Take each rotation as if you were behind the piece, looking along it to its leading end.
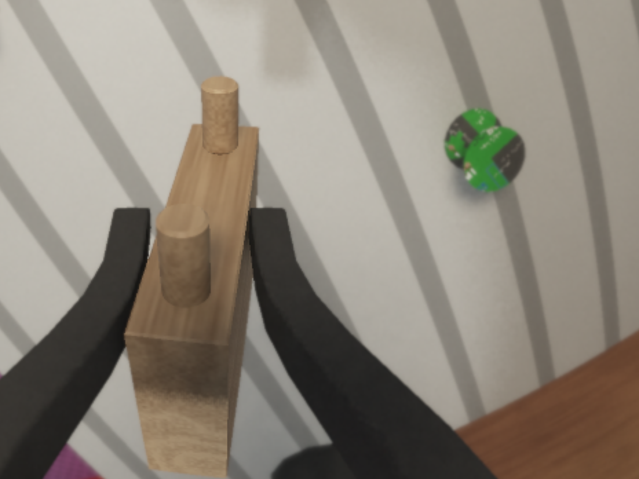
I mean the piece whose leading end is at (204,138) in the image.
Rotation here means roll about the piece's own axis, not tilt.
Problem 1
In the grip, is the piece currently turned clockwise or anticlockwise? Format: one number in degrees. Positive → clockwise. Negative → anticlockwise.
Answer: -9
